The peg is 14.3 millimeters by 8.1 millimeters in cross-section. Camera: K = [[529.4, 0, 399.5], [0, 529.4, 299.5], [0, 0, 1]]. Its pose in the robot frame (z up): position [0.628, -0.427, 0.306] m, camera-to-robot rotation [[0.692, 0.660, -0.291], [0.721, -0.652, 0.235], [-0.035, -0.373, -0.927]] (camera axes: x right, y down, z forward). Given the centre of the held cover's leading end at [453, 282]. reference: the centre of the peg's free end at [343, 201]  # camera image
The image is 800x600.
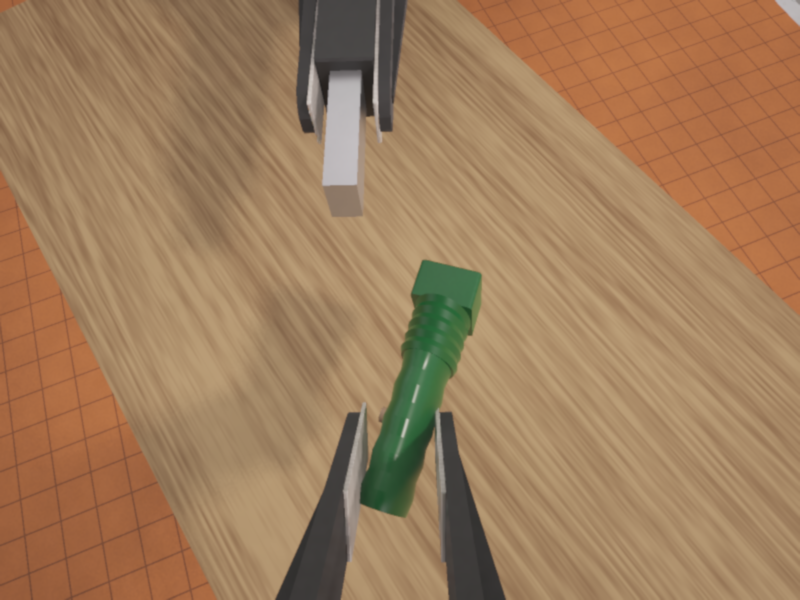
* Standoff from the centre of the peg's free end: 13.6 mm
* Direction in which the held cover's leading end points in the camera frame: [0.31, -0.90, 0.32]

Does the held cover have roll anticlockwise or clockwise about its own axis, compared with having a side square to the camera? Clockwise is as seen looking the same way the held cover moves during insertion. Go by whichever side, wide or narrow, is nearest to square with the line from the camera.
Anticlockwise

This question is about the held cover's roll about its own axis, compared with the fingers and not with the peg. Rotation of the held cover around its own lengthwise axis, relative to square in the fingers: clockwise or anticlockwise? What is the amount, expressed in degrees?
Anticlockwise, 6°
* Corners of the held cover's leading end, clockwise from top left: [421, 257], [482, 272], [481, 304], [428, 291]
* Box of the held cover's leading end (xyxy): [421, 257, 482, 304]

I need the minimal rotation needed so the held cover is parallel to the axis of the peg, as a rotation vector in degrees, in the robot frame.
[-1, -1, 18]
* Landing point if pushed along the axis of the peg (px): [451, 238]
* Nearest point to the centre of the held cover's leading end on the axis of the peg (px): [341, 250]

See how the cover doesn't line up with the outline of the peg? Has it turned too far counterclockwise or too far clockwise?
counterclockwise

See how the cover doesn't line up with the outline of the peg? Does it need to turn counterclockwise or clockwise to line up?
clockwise

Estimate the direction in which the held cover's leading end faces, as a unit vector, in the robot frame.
[-0.47, 0.88, 0.03]

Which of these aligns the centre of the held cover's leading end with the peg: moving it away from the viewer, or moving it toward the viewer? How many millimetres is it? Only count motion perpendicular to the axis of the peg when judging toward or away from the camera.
Toward, 18.6 mm

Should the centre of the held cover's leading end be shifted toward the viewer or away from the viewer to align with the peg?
Toward

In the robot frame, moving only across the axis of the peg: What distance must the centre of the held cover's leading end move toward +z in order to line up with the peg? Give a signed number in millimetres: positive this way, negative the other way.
19.6
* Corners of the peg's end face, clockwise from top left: [322, 185], [356, 184], [363, 216], [331, 217]

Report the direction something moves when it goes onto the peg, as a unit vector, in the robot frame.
[-0.72, 0.69, 0.00]
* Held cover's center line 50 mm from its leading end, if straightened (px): [461, 477]

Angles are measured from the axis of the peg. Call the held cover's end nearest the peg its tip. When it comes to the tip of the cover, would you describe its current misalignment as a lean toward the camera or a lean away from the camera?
Toward

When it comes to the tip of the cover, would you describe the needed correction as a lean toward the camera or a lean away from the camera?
Away
